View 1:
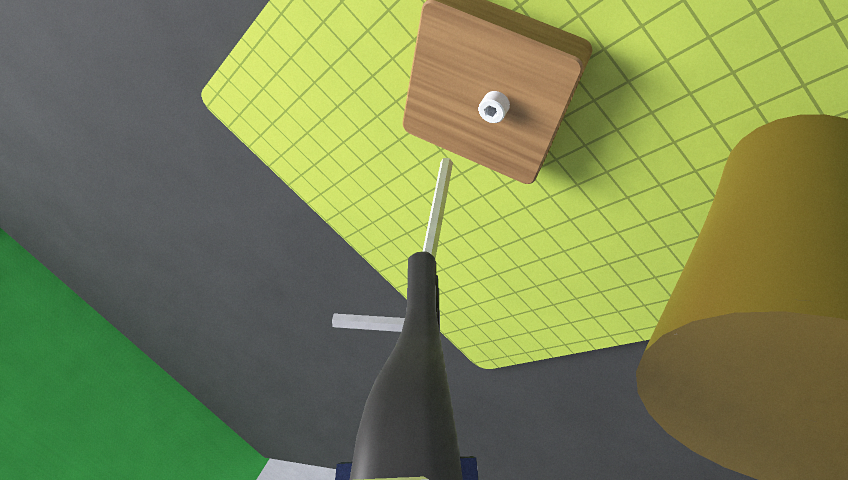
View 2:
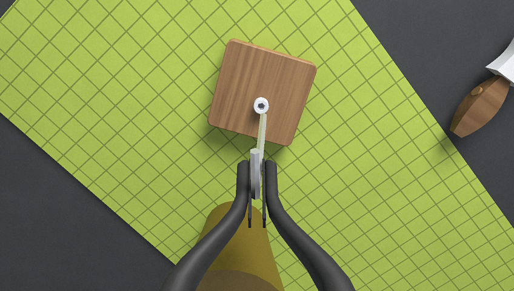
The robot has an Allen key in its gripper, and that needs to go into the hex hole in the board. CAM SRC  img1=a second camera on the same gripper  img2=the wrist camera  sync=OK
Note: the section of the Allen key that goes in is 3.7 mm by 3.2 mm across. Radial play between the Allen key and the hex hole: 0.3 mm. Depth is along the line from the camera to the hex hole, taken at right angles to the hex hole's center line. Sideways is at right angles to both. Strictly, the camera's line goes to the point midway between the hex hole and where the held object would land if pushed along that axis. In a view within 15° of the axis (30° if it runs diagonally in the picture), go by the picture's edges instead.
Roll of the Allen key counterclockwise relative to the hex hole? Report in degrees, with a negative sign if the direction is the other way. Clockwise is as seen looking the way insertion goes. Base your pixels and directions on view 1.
+16

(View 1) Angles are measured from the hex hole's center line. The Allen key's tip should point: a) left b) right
b
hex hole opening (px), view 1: (491, 112)
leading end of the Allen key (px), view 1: (447, 161)
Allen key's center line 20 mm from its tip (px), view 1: (437, 211)
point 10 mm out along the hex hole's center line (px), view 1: (480, 129)
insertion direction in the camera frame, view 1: [0.41, -0.68, 0.61]
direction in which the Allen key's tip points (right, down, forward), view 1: [0.15, -0.76, 0.63]
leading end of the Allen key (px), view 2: (263, 115)
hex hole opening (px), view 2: (261, 107)
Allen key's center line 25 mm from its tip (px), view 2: (260, 144)
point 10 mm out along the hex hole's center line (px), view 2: (261, 111)
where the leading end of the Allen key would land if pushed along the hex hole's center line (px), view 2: (262, 101)
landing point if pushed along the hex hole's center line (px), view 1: (481, 108)

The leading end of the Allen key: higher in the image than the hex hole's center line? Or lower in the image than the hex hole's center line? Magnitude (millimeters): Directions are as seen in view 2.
3.1 mm higher

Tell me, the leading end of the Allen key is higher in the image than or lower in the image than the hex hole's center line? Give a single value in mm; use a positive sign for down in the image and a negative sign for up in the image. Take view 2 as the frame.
-3.1
